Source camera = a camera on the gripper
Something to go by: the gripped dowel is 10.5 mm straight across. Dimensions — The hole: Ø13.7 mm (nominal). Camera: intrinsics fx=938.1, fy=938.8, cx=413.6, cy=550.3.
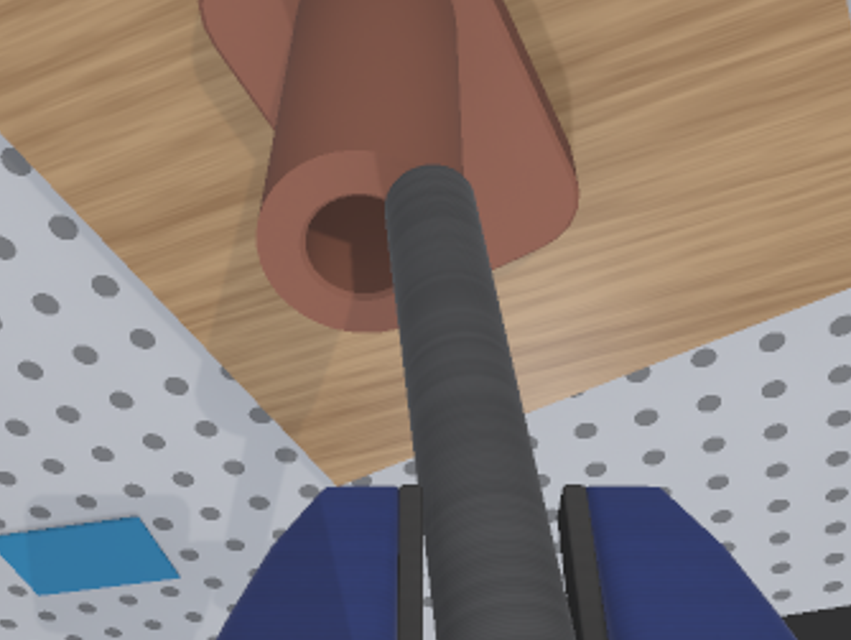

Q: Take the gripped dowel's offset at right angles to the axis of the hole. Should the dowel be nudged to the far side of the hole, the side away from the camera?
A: Yes
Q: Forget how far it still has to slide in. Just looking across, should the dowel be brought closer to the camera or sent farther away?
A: farther away
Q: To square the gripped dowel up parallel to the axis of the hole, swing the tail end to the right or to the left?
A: Left
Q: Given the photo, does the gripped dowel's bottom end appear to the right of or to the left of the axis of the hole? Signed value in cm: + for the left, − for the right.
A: -0.77
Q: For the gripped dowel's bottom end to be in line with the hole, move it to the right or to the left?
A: Left
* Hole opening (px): [361, 249]
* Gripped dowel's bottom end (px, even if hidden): [428, 201]
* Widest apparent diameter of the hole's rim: 114 px
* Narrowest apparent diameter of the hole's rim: 97 px
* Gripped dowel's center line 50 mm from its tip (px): [488, 542]
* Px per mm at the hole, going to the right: 8.3
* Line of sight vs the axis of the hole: 34.8 deg
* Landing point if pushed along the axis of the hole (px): [428, 199]
